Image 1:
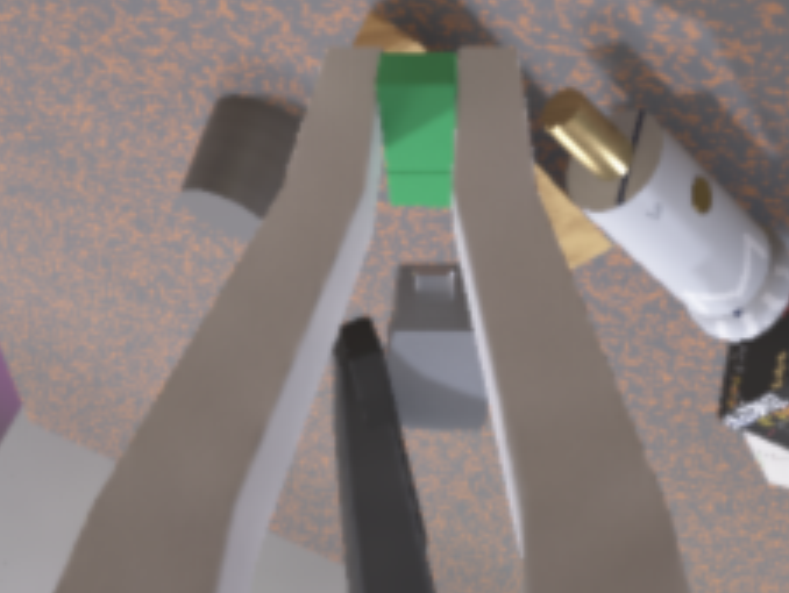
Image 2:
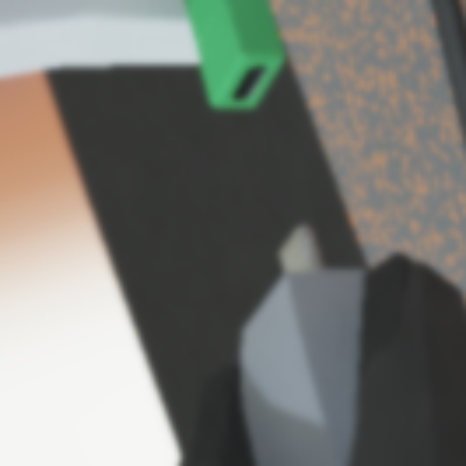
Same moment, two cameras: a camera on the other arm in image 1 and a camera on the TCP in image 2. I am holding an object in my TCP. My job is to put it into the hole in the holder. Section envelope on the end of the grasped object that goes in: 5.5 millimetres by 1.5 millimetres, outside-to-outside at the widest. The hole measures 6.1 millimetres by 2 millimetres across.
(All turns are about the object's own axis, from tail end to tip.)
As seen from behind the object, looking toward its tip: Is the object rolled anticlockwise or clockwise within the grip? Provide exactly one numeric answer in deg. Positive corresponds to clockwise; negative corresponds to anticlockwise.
-23

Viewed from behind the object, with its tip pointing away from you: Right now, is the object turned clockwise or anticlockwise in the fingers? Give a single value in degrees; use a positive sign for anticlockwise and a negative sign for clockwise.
23

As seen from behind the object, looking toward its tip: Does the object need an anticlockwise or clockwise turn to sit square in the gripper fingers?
clockwise
